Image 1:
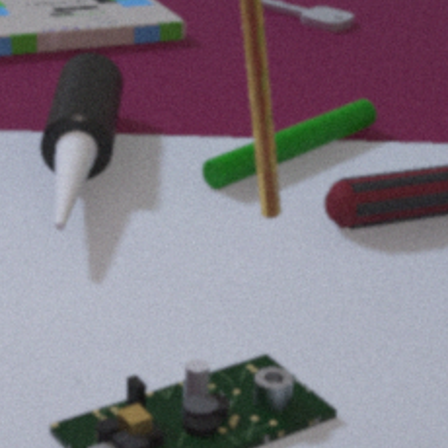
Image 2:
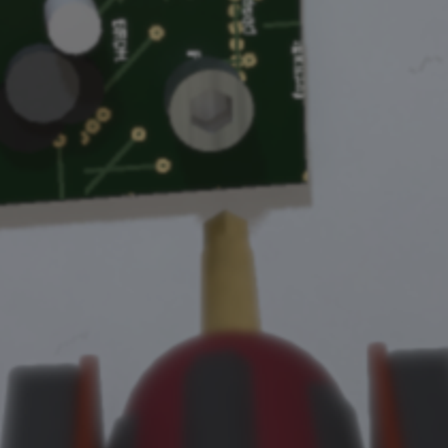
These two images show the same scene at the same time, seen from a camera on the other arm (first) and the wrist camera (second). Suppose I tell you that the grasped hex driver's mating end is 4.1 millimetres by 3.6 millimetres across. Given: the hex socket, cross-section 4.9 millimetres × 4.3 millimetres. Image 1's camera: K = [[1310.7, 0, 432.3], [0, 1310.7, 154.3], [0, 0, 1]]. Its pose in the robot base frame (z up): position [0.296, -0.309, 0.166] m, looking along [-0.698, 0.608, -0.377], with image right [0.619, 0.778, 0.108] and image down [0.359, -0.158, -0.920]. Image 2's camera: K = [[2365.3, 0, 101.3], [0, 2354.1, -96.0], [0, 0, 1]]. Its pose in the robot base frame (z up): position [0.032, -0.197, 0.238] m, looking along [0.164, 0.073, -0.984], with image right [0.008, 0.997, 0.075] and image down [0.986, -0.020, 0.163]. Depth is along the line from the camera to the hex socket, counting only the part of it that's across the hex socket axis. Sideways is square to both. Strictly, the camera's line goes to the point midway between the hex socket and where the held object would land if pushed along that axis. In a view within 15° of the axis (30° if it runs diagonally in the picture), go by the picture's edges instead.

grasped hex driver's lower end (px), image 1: (271, 215)
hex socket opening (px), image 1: (273, 377)
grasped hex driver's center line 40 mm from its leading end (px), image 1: (253, 28)
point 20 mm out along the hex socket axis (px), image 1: (279, 297)
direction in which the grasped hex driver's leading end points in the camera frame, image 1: [0.04, 0.93, 0.38]
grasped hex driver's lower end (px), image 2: (226, 233)
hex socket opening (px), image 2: (211, 110)
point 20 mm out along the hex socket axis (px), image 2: (237, 164)
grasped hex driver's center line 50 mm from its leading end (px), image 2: (234, 401)
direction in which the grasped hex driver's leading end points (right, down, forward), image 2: [0.04, -0.07, 1.00]
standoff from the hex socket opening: 40.3 mm
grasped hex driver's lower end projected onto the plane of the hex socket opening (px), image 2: (175, 113)
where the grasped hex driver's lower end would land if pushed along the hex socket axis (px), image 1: (260, 382)
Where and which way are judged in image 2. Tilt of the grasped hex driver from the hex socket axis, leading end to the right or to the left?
right
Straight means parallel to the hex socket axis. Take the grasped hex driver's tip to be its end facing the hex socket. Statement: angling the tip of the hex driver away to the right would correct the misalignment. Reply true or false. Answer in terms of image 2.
false
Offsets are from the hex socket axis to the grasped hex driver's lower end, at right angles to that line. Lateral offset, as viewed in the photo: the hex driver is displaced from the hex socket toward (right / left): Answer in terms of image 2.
Left
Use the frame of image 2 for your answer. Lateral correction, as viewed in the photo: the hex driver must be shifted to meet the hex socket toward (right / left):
Right
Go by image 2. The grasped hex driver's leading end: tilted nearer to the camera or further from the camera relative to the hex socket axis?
further
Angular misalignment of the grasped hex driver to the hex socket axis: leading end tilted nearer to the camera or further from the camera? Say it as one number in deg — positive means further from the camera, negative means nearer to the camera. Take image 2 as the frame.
8
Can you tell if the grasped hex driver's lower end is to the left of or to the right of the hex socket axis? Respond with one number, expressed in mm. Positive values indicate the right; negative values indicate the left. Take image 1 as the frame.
-2.9
